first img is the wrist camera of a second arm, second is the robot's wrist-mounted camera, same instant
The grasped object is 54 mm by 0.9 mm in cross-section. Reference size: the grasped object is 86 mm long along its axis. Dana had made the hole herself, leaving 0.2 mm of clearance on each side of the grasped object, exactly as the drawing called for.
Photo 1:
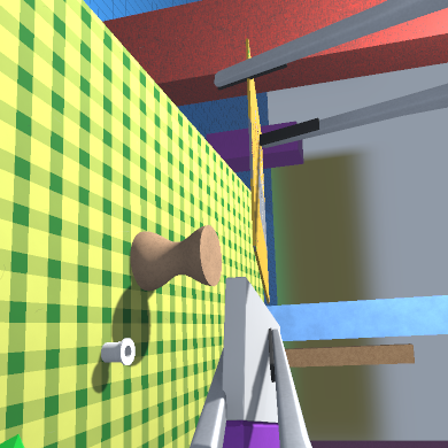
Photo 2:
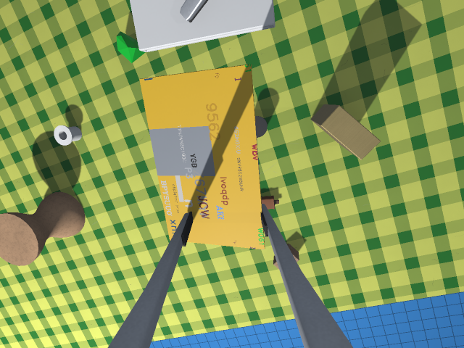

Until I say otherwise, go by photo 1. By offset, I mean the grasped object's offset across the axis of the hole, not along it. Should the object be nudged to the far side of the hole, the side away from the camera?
No

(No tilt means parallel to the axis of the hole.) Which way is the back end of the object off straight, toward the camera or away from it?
Away from the camera, by 3°.

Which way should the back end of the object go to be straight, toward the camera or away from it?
Toward the camera, by 3°.

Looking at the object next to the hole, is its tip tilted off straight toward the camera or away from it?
Its tip is tilted off toward the camera.

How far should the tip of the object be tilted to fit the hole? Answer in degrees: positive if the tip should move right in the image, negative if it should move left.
-2°

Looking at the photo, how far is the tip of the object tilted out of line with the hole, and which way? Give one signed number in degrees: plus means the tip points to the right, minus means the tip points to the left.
2°

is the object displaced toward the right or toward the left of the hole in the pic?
toward the right

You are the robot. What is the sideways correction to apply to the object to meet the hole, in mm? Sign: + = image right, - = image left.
-1 mm

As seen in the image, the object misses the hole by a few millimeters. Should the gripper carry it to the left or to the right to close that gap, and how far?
To the left, 1 mm
